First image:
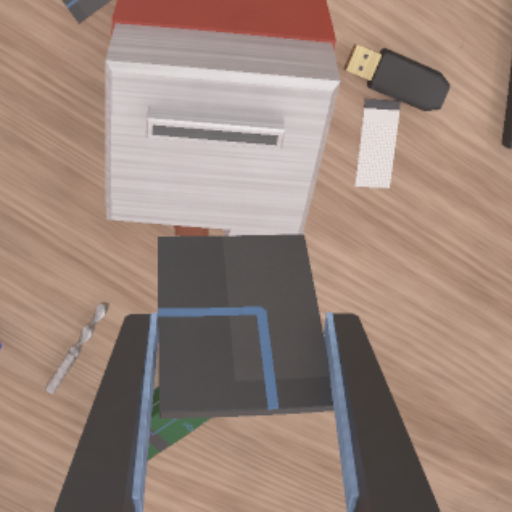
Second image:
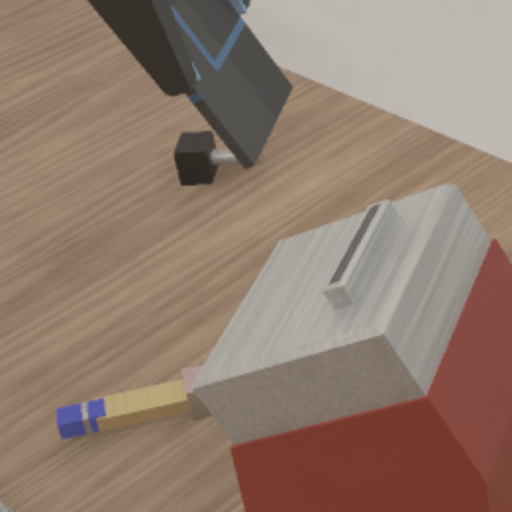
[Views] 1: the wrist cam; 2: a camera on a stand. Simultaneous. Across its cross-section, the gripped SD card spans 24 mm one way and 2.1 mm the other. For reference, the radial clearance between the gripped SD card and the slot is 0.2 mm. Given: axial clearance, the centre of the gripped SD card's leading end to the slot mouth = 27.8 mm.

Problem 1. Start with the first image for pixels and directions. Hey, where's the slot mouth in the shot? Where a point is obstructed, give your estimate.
(215, 135)
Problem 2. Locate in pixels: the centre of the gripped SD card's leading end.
(231, 238)
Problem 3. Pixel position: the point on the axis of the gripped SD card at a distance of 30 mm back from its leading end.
(247, 400)
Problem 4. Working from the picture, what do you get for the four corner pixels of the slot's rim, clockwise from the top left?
(152, 124), (278, 135), (276, 145), (152, 134)
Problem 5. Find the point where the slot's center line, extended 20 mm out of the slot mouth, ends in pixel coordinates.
(213, 207)
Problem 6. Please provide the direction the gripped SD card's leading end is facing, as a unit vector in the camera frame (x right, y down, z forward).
[-0.07, -0.63, 0.77]
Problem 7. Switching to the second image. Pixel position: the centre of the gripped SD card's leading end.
(270, 127)
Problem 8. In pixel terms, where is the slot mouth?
(355, 242)
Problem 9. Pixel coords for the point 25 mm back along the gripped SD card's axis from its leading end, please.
(182, 13)
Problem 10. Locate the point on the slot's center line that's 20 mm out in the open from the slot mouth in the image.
(297, 155)
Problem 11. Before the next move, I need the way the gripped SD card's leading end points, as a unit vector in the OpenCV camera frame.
[0.55, 0.71, 0.44]
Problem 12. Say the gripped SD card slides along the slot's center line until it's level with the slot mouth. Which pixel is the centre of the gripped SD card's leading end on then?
(353, 251)
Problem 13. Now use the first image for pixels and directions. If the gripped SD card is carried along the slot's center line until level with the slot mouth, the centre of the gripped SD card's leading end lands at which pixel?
(231, 133)
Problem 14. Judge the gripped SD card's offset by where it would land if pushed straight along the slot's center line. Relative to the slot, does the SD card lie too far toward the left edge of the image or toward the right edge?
It lies too far toward the right edge.
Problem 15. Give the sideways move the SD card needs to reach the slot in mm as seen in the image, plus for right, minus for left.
-3.1 mm
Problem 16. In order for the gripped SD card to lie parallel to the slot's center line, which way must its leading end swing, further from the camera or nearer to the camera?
further
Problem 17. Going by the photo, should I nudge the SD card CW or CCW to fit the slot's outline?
Nudge it 2.9° CW.
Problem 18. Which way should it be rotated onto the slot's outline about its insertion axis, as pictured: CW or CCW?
CW
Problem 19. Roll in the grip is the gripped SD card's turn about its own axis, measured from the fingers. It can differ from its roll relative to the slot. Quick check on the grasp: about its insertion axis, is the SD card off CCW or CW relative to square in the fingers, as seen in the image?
CW
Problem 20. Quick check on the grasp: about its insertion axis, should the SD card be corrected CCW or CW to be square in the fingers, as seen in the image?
CCW
